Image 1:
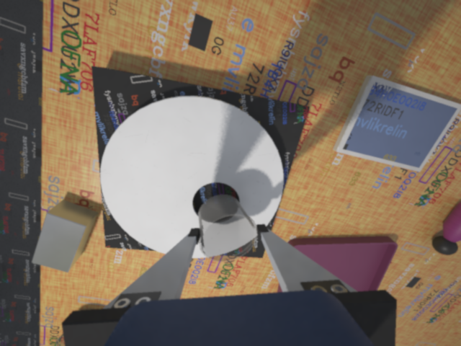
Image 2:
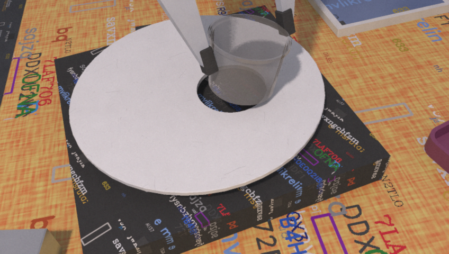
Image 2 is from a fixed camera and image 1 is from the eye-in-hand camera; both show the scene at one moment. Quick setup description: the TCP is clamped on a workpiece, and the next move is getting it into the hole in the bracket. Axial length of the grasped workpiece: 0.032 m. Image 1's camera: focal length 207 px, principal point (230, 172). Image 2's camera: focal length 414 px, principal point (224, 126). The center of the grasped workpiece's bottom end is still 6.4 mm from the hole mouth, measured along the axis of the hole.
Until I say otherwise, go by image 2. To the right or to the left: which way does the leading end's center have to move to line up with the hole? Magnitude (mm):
Left, 6 mm

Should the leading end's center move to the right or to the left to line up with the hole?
Left

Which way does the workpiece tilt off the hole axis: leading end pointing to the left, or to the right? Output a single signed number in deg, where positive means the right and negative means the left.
-9.7

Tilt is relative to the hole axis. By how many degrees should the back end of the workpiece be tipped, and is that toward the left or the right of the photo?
9.7°, toward the left.

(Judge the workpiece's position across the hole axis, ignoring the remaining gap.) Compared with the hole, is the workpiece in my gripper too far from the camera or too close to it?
It's too close to the camera.

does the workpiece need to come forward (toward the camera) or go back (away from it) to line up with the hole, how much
back, 4 mm
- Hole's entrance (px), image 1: (216, 203)
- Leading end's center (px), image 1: (220, 213)
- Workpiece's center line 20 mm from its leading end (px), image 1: (225, 228)
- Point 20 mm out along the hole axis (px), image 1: (216, 217)
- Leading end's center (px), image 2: (241, 83)
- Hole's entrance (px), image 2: (231, 87)
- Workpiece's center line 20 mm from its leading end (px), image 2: (246, 54)
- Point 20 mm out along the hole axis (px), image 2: (230, 61)
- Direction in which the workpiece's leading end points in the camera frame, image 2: [-0.11, 0.71, 0.70]
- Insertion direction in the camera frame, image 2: [0.05, 0.67, 0.74]
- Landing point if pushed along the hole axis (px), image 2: (241, 91)
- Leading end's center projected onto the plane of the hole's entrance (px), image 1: (219, 209)

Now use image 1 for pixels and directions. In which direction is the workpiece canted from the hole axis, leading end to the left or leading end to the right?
Left

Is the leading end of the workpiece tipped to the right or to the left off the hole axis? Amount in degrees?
Left, 10.0°
